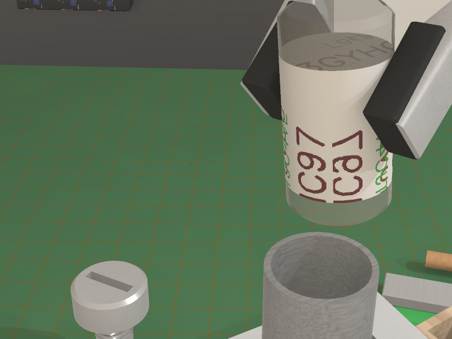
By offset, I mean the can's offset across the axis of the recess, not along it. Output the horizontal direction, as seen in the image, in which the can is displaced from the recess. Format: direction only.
right
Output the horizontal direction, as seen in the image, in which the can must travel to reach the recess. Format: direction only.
left
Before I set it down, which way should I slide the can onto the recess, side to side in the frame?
Left
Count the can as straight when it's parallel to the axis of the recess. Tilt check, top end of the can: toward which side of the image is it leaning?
Left
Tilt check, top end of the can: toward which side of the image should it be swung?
Right
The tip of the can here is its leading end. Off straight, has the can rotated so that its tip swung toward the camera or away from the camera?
Toward the camera
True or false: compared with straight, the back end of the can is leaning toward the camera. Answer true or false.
false
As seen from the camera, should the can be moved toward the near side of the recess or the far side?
far
